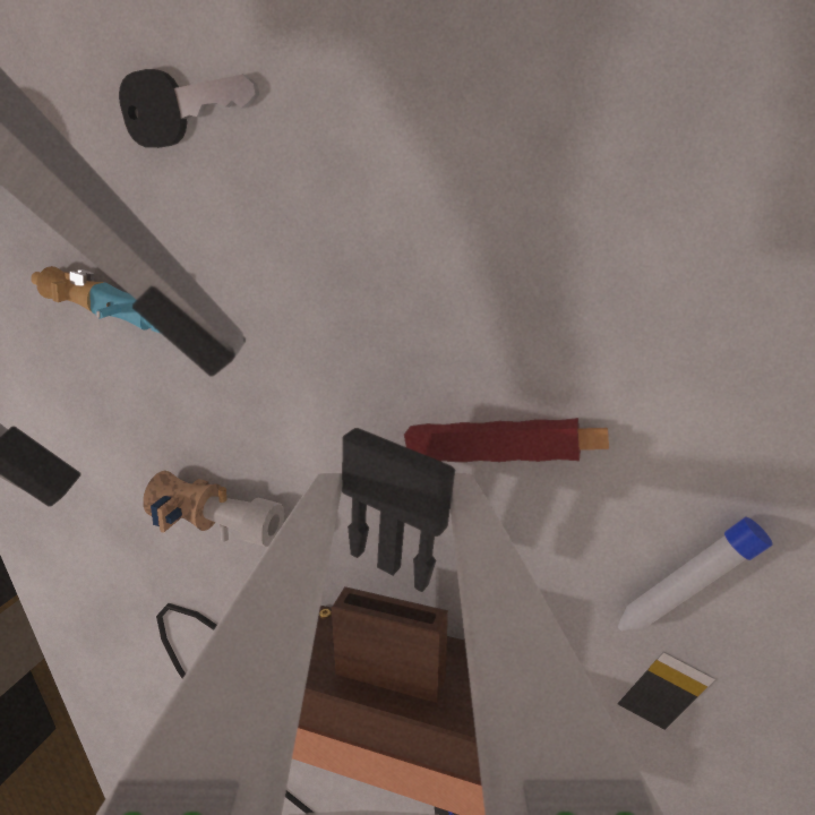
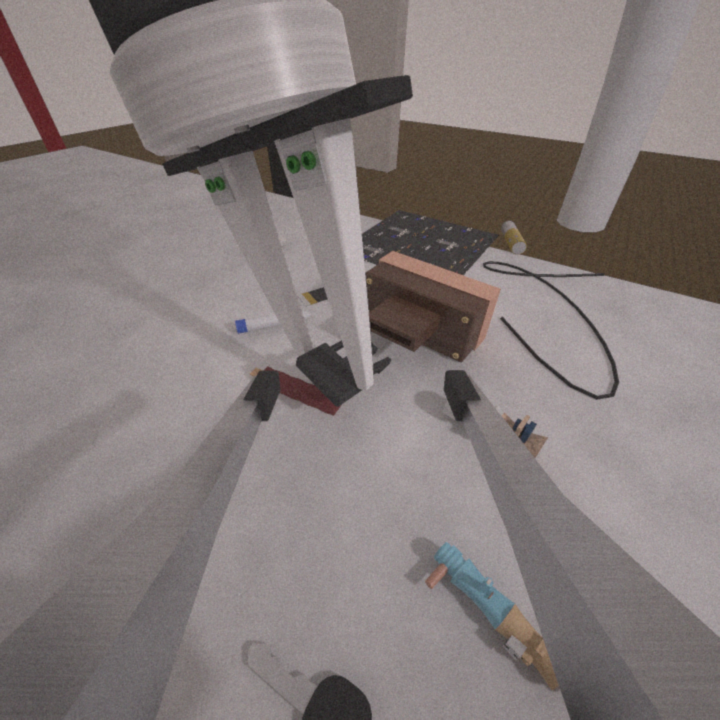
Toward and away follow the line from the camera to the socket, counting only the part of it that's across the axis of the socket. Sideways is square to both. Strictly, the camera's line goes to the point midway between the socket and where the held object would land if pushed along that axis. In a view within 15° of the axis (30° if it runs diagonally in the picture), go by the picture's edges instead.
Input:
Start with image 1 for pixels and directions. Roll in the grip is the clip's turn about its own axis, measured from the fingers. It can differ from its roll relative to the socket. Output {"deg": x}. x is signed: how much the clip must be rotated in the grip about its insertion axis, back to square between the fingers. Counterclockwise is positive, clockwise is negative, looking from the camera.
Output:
{"deg": 32}
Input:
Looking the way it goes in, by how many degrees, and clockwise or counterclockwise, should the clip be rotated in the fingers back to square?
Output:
It should be rotated 32° counterclockwise back to square.
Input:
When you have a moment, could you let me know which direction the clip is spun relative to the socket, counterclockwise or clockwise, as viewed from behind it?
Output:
Clockwise
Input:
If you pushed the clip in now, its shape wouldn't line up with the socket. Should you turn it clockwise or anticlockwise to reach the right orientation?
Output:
Turn it anticlockwise.
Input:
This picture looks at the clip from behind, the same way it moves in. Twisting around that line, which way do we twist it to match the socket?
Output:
Counterclockwise.
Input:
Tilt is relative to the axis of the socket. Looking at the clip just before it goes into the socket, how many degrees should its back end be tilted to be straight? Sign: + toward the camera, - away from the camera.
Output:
-6°
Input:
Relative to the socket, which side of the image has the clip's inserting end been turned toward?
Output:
Left
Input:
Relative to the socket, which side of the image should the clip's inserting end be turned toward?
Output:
Right
